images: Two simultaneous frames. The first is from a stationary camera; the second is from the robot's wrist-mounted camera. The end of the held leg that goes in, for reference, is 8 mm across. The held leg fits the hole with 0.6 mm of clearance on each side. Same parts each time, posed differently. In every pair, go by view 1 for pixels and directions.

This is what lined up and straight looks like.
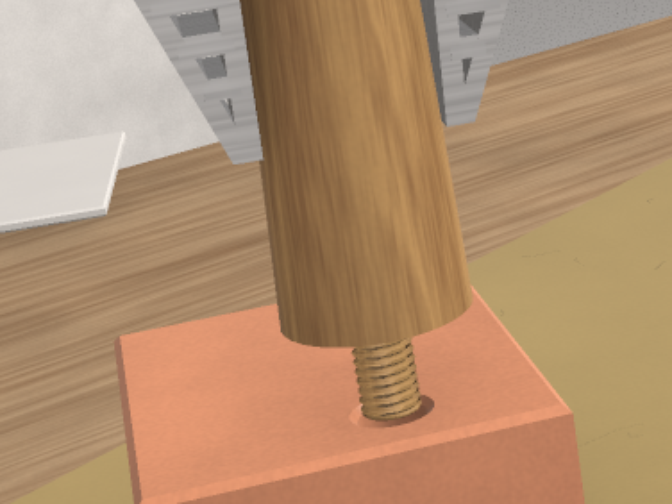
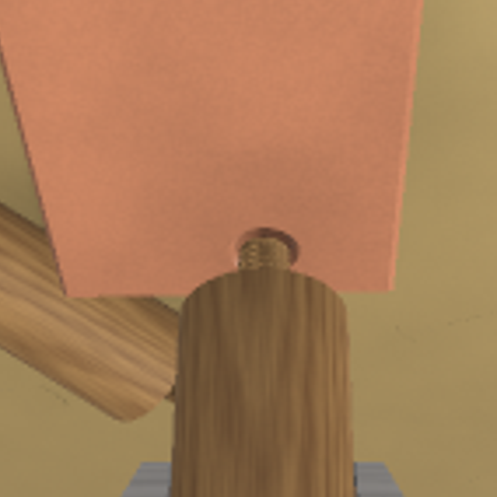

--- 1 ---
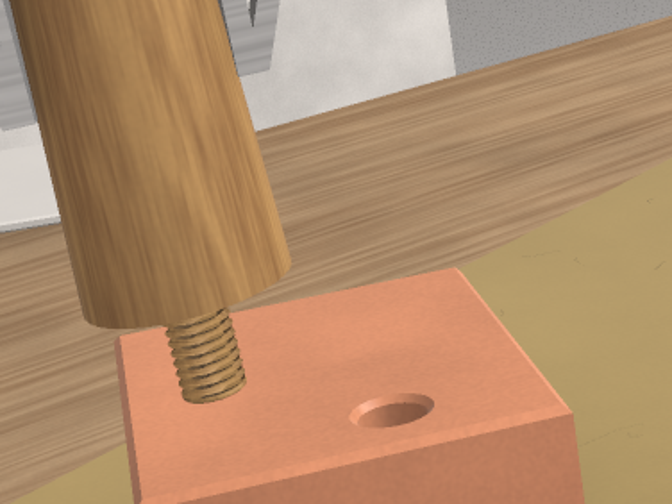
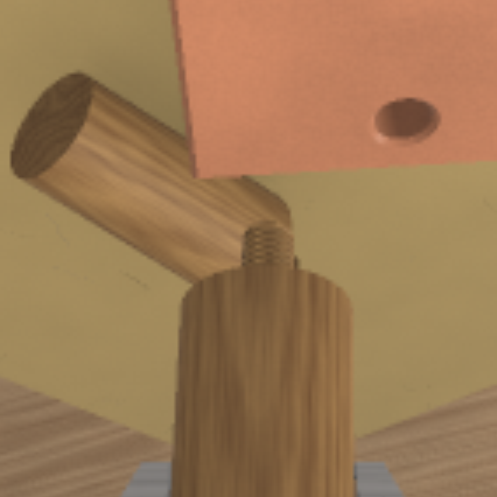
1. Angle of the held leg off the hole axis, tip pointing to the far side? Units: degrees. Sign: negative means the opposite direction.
0
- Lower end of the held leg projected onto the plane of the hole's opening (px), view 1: x=231, y=481
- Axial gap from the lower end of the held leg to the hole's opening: 11.6 mm

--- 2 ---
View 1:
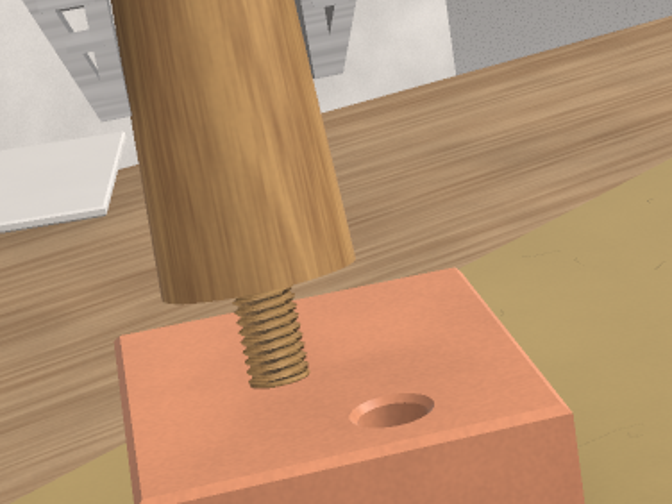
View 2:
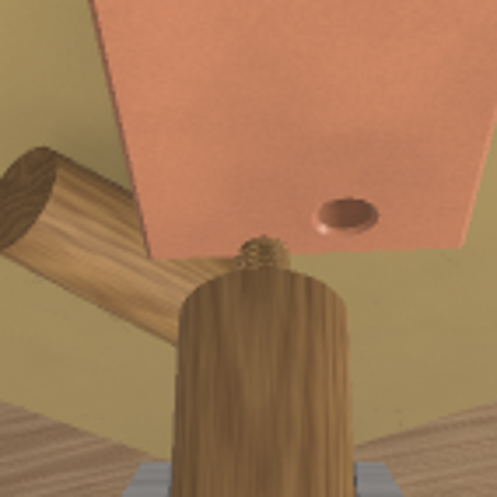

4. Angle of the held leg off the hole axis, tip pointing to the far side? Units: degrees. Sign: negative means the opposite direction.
-9
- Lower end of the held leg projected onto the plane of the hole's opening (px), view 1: x=288, y=429
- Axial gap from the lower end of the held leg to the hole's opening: 6.7 mm

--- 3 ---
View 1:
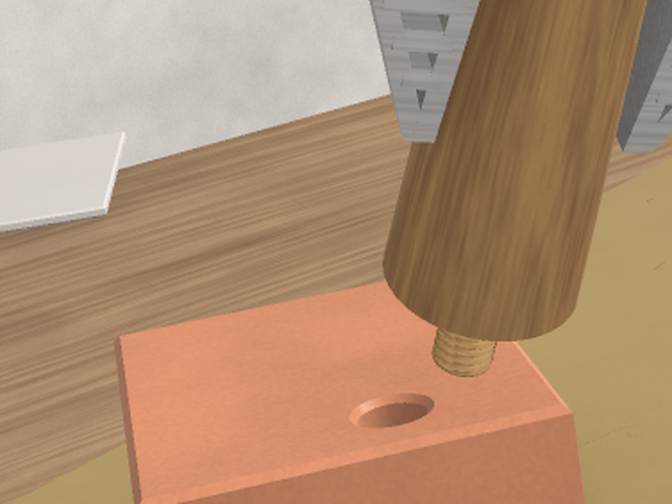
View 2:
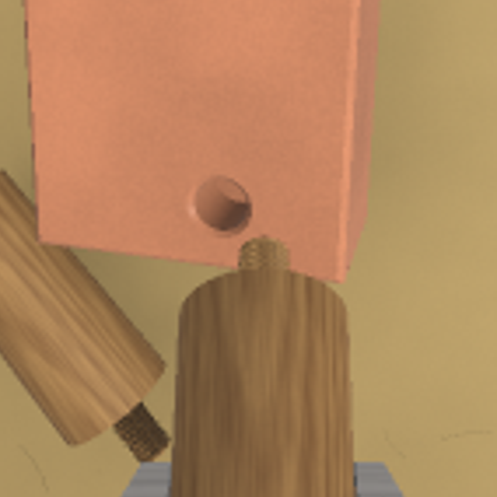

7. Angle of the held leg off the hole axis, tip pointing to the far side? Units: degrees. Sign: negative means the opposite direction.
22
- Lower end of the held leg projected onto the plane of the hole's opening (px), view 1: x=468, y=404
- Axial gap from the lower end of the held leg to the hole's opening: 6.4 mm

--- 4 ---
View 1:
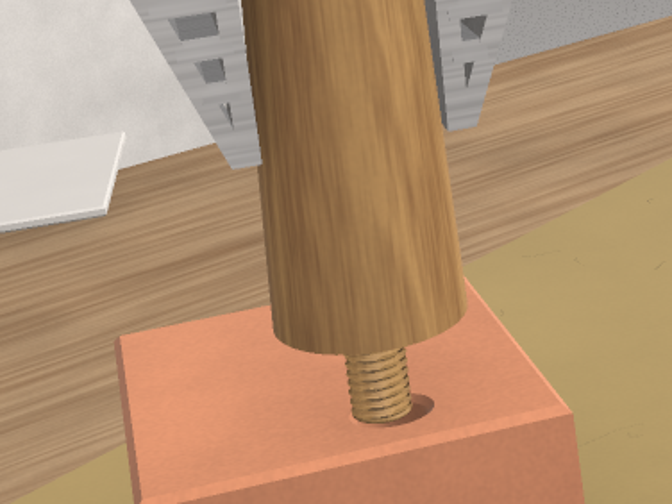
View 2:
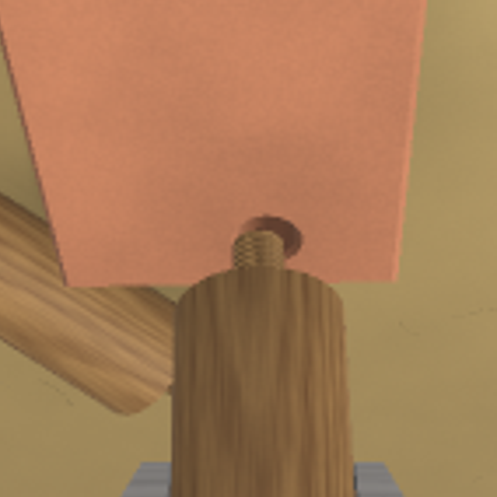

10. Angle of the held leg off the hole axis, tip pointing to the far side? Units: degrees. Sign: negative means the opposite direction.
3
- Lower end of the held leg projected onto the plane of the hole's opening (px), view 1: x=382, y=413
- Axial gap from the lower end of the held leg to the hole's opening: 0.4 mm
